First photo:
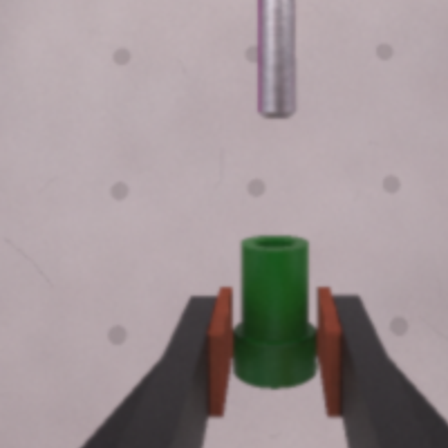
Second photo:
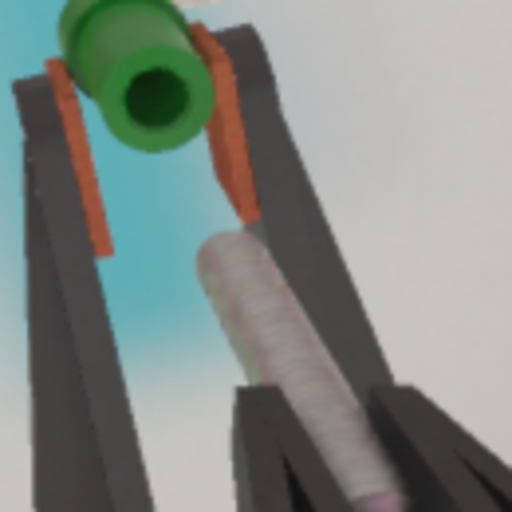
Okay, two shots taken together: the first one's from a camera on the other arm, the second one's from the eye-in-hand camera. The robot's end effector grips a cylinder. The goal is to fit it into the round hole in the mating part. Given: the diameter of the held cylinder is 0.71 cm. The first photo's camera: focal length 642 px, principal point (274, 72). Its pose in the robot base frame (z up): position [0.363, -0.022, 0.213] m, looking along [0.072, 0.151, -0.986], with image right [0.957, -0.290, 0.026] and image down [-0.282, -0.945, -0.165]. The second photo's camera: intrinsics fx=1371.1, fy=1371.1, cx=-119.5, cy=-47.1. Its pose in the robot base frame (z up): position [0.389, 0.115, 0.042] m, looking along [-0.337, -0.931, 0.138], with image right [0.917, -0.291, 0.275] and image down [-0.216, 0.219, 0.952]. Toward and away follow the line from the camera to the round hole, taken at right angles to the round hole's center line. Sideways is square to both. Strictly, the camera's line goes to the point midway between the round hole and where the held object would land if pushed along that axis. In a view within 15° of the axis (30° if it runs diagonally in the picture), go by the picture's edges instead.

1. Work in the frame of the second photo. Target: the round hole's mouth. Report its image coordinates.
(157, 100)

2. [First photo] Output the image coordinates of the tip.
(276, 118)

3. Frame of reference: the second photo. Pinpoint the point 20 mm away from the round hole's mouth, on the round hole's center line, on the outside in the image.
(200, 176)

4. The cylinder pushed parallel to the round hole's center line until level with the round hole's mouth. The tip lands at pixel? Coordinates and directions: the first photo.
(276, 251)

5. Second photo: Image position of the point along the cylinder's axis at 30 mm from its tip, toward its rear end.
(331, 449)

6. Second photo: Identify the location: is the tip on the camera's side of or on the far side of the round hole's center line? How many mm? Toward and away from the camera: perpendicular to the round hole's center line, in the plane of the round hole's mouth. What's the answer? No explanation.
Far side, 6.9 mm

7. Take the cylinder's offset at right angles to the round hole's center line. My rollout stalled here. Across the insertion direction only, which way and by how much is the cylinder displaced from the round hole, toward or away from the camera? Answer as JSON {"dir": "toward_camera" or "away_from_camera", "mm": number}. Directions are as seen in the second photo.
{"dir": "away_from_camera", "mm": 6.9}

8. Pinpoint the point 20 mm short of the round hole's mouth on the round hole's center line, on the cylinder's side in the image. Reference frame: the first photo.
(274, 136)

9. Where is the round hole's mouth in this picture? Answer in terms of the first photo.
(274, 242)

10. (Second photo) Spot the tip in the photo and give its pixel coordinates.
(227, 256)

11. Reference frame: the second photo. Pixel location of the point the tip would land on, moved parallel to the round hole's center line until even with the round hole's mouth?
(172, 155)

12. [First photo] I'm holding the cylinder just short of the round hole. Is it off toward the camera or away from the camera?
It's off toward the camera.

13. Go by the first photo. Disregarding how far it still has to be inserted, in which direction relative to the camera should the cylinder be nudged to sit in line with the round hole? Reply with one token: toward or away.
away
